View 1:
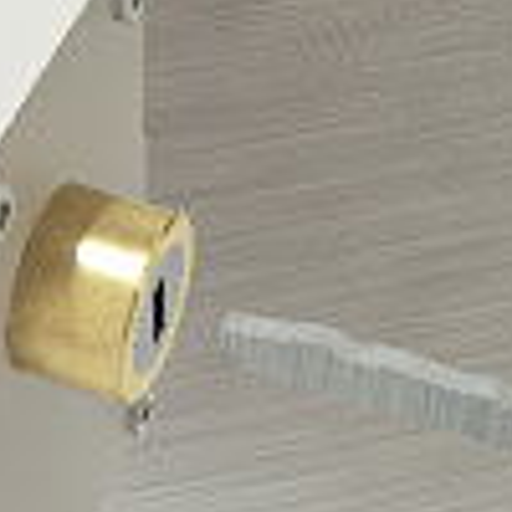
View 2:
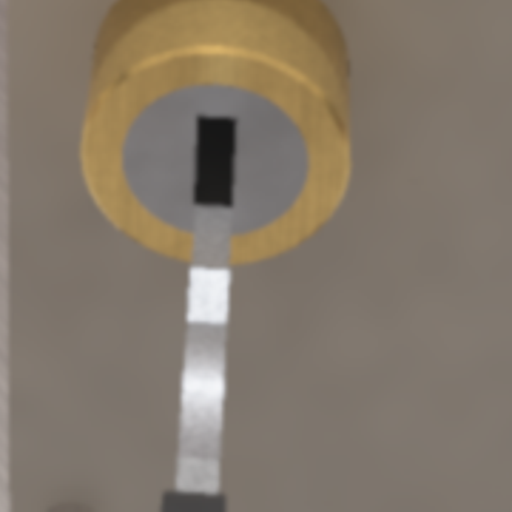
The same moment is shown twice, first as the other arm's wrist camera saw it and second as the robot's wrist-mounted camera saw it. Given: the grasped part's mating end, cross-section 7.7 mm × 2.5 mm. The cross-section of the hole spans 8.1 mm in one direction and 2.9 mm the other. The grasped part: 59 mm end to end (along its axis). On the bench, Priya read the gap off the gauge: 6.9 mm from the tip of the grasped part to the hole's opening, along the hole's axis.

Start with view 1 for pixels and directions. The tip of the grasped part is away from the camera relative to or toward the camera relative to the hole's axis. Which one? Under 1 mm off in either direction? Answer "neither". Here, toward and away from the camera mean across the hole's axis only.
neither
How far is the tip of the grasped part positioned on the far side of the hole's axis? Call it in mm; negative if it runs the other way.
0
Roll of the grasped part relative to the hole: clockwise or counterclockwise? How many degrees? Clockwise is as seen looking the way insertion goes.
0°
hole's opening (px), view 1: (159, 310)
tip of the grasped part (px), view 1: (225, 329)
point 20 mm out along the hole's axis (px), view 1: (350, 367)
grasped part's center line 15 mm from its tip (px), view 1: (370, 372)
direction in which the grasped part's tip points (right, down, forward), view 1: [-0.94, -0.28, 0.21]
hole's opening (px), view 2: (214, 161)
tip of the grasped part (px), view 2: (213, 222)
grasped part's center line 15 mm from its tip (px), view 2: (205, 364)
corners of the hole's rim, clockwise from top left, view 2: (196, 114), (237, 117), (232, 207), (193, 204)
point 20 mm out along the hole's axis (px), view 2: (204, 342)
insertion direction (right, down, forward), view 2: [0.09, -0.46, 0.88]
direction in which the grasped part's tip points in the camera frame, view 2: [0.09, -0.46, 0.88]
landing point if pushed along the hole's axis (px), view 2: (216, 163)
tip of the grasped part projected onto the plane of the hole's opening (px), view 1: (159, 310)
